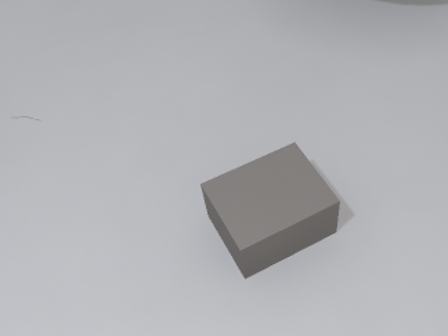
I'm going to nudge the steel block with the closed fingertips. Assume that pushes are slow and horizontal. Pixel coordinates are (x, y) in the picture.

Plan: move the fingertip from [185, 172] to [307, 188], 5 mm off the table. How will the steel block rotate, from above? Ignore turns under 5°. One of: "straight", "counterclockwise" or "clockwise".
clockwise
